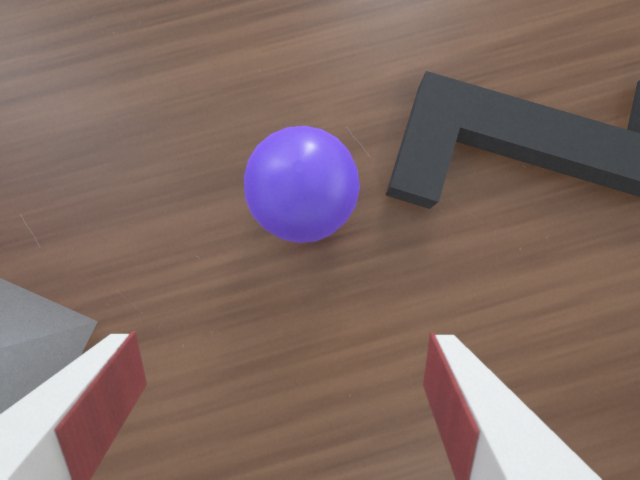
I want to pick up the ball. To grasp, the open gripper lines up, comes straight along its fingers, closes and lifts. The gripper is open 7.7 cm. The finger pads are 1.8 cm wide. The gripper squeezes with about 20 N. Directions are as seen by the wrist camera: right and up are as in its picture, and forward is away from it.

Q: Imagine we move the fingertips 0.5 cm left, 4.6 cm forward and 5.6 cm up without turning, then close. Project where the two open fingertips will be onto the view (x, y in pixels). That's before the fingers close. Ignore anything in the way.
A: (184, 179) and (379, 179)

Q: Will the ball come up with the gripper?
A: Yes

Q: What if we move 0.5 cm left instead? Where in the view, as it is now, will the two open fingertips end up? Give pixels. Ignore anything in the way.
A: (122, 358) and (406, 359)

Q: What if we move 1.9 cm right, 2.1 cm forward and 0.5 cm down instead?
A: (230, 353) and (464, 354)

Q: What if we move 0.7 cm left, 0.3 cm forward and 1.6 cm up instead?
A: (121, 297) and (397, 298)

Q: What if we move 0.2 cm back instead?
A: (138, 360) and (428, 361)

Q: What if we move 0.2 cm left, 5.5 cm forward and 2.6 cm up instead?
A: (199, 254) and (384, 254)
